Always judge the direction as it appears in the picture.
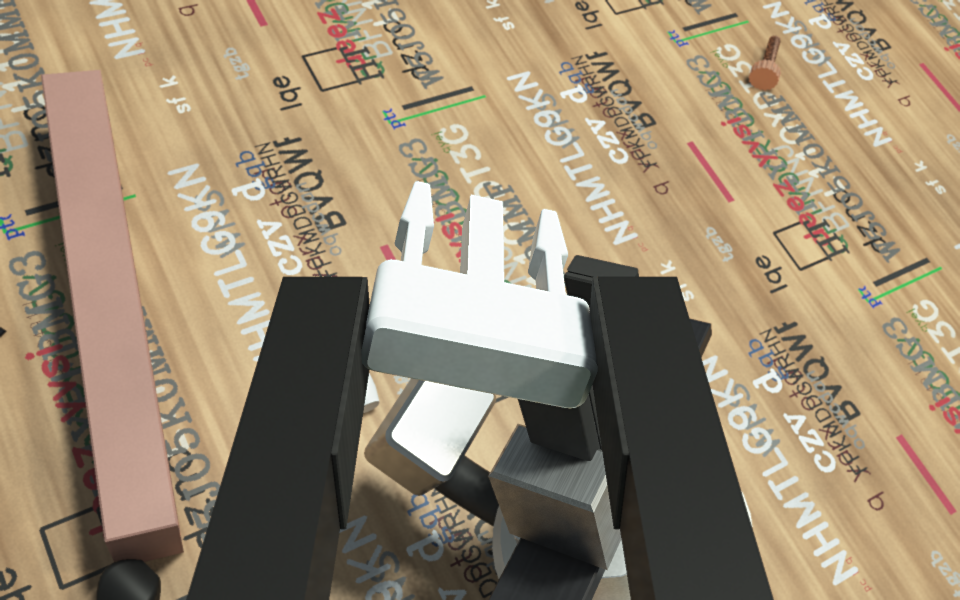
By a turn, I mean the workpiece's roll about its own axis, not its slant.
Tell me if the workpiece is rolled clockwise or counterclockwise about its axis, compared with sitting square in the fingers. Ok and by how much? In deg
14 degrees clockwise
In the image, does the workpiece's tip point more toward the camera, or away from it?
away
